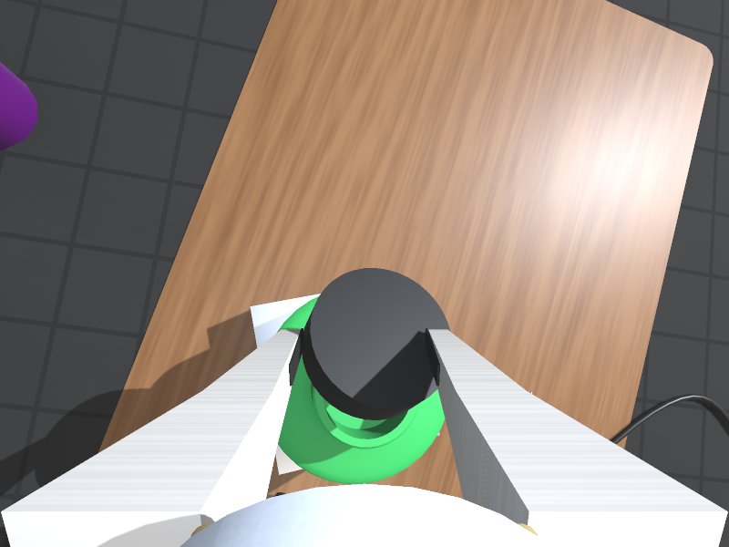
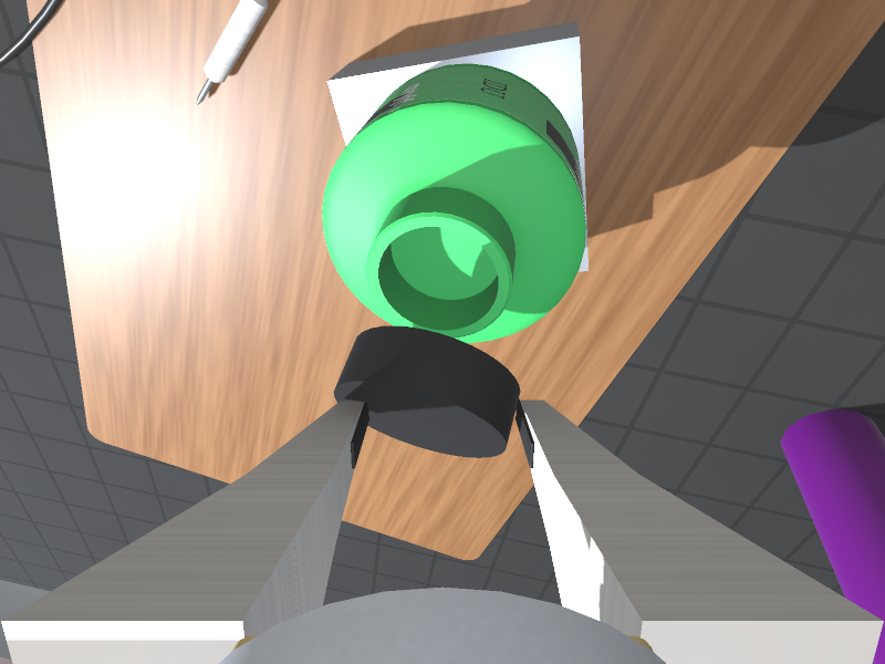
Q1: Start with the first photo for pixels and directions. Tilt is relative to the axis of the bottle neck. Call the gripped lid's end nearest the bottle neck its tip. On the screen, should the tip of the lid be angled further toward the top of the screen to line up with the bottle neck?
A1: Yes
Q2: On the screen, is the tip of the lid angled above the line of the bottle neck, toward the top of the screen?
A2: No
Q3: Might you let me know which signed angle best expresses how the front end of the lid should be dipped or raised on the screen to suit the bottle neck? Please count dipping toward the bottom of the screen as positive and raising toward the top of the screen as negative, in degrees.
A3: -23°
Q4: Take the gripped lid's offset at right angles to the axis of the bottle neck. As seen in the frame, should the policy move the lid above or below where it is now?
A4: Below
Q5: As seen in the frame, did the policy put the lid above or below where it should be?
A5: Above
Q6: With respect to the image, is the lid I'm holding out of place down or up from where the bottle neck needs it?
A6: up
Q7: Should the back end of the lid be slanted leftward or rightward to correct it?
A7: It should be slanted leftward.
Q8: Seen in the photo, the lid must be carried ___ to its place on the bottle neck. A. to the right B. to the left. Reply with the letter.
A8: A
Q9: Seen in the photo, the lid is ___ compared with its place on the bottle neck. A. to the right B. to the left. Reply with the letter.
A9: B
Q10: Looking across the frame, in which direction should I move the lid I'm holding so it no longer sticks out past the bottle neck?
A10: To the right.
